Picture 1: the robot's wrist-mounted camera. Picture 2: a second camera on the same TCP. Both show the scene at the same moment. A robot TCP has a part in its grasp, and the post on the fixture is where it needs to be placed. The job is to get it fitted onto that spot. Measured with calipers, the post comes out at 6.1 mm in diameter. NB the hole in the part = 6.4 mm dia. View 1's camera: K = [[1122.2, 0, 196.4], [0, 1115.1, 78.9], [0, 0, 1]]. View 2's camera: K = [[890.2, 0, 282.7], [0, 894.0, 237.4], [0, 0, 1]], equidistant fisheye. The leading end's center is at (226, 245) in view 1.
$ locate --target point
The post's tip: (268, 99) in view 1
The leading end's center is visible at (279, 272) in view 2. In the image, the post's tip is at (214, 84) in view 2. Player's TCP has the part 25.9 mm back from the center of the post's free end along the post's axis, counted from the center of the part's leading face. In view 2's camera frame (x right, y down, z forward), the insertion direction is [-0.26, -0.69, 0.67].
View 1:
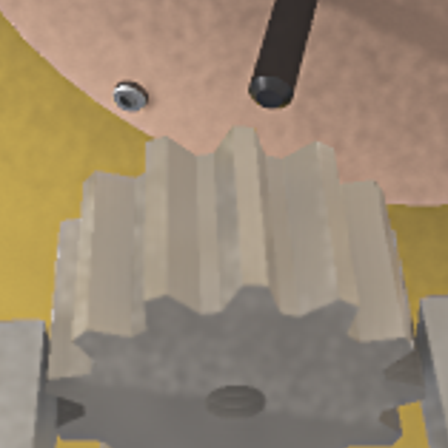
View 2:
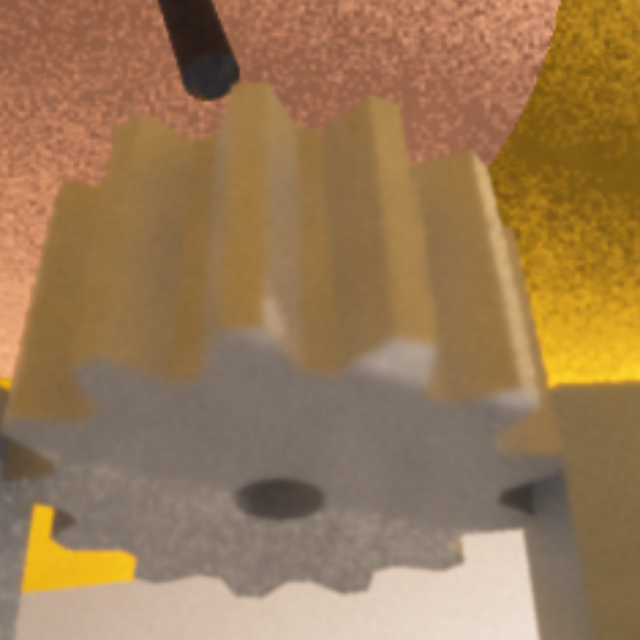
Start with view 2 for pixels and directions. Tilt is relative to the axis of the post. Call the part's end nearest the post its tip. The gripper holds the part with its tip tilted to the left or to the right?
The tip is tilted to the right.
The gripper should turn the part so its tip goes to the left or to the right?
So the tip goes to the left.
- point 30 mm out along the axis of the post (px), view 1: (219, 277)
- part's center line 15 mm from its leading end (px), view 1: (232, 355)
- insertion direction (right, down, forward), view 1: [0.23, -0.67, 0.71]
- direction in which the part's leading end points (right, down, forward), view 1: [-0.02, -0.67, 0.75]
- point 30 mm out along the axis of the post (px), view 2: (292, 302)
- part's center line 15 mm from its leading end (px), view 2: (279, 429)
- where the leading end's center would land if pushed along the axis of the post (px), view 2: (214, 90)
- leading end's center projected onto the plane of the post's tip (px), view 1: (268, 94)
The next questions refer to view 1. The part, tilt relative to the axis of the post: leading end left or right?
left
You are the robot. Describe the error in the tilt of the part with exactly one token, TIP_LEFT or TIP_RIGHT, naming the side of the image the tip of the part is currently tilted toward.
TIP_LEFT
